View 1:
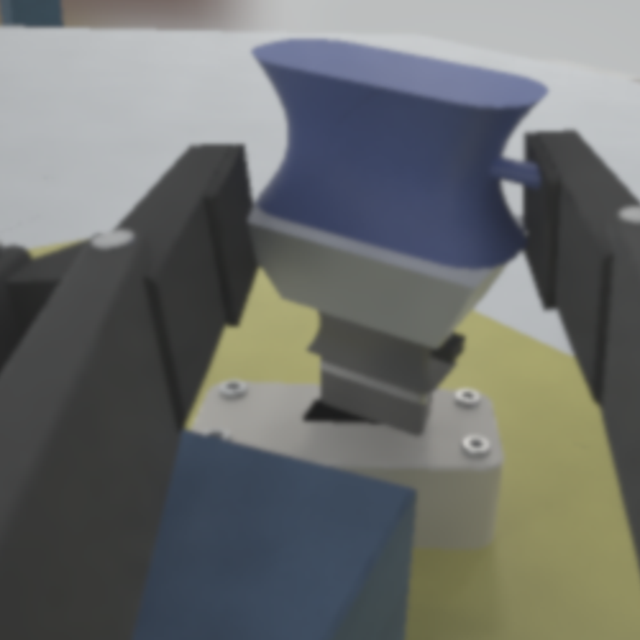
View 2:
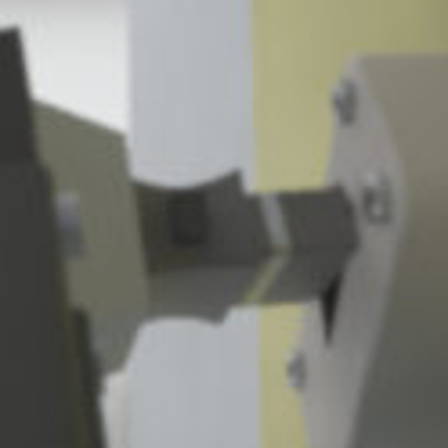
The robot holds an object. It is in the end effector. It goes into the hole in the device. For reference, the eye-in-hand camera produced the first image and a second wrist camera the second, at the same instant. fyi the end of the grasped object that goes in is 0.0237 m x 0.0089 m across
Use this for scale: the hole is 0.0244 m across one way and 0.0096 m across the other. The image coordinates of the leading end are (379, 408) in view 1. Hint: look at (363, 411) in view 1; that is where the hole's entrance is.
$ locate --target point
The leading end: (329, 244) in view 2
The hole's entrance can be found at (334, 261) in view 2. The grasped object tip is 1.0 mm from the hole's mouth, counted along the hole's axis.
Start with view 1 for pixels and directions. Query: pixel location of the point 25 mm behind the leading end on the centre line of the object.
(384, 301)
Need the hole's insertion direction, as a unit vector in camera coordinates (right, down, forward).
[-0.09, 0.92, 0.37]
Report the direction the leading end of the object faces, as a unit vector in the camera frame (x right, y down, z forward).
[-0.09, 0.88, 0.47]
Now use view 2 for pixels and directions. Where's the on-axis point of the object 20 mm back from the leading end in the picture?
(170, 256)
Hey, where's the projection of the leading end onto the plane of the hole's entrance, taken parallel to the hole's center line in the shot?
(337, 244)
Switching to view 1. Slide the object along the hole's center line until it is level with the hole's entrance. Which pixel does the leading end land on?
(378, 412)
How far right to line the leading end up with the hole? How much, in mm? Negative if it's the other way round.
-3.1
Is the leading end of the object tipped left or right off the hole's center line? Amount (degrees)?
0 degrees
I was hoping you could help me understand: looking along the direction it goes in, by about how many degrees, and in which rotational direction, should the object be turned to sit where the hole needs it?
28° counterclockwise
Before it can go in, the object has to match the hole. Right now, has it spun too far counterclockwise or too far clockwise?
clockwise
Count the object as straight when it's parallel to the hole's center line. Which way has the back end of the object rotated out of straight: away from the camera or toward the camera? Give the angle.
Toward the camera, 6°
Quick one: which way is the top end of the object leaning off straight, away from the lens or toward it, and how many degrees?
Toward the lens, 6°
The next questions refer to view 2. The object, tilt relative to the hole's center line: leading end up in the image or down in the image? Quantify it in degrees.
4 degrees up
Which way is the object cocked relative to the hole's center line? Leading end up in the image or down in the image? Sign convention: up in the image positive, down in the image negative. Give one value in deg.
4
